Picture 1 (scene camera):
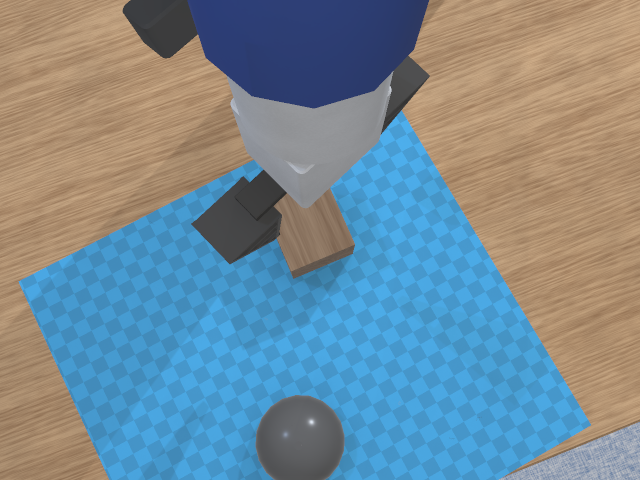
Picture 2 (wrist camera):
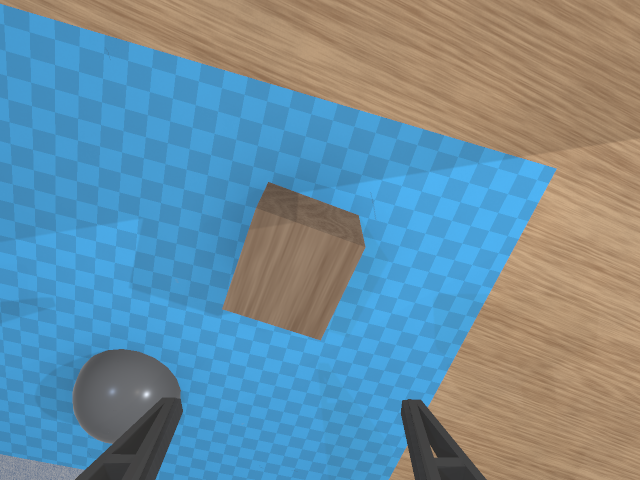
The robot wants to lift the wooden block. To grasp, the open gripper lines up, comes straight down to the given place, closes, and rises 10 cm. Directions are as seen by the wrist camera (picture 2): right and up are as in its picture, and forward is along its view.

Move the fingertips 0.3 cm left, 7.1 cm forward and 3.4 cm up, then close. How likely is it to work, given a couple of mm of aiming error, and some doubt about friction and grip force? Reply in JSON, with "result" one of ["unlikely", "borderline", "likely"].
{"result": "likely"}

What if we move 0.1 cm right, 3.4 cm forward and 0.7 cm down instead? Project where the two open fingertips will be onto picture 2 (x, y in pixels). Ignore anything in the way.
[216, 386] and [386, 387]

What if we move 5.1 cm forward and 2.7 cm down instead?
[223, 417] and [376, 418]

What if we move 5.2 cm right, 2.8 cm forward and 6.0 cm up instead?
[347, 211] and [525, 211]

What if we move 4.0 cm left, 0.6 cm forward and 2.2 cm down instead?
[63, 465] and [270, 467]

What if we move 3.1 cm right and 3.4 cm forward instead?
[291, 367] and [462, 369]

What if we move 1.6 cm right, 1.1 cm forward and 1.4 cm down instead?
[241, 434] and [442, 435]

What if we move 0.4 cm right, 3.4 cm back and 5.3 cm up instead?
[143, 225] and [450, 225]

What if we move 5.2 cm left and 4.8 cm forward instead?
[100, 356] and [255, 357]
